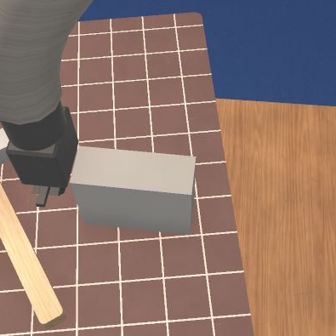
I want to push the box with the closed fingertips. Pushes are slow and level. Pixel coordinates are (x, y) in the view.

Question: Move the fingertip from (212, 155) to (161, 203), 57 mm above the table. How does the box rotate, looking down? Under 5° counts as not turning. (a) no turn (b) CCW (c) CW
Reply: c
